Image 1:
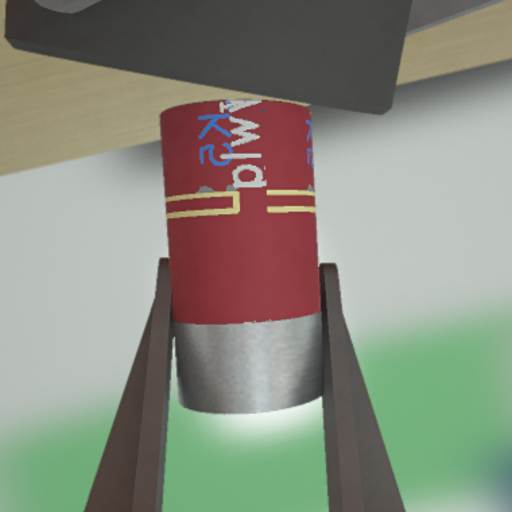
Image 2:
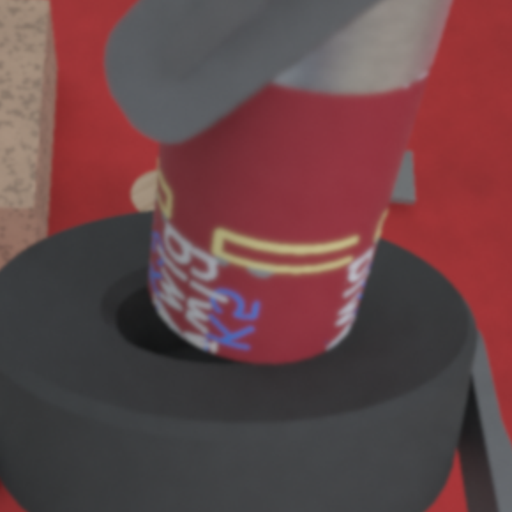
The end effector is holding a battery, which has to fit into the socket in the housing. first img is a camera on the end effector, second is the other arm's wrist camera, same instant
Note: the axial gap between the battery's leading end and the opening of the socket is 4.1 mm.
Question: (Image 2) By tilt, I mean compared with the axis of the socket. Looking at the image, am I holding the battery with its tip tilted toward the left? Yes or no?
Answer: Yes
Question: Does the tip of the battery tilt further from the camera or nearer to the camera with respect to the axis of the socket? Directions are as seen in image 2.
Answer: Further
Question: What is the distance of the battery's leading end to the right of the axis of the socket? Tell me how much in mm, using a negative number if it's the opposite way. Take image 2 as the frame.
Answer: 4.3
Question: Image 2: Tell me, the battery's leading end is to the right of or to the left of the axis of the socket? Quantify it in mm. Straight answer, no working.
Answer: Right, 4.3 mm
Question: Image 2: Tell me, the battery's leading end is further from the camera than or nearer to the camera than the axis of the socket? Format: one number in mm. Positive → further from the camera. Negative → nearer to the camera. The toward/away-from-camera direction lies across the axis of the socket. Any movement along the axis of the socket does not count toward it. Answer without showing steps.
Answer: -3.3
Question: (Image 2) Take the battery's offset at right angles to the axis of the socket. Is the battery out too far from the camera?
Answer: No
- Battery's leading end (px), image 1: (236, 113)
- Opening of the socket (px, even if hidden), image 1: (235, 88)
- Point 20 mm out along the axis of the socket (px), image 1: (221, 197)
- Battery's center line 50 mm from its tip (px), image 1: (253, 396)
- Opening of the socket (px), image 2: (219, 305)
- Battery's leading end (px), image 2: (254, 289)
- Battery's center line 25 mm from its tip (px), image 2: (287, 114)
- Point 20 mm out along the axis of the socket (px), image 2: (224, 154)
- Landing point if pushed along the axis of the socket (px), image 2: (252, 318)
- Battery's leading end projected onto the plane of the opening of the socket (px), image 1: (239, 89)
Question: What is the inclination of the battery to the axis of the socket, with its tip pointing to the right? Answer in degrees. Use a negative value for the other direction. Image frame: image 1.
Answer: -11
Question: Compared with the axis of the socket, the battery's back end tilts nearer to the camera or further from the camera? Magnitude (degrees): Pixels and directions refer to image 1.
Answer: Nearer, 13°
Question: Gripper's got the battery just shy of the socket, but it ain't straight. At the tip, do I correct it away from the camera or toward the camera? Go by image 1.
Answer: Toward
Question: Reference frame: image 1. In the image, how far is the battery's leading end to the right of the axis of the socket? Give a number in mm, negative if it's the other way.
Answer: 0.6
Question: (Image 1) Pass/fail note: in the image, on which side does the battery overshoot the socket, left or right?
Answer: Right
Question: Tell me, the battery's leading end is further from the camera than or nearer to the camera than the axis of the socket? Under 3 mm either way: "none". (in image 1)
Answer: Nearer
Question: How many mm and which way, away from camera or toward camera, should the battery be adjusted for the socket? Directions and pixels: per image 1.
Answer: 5.3 mm away from the camera.
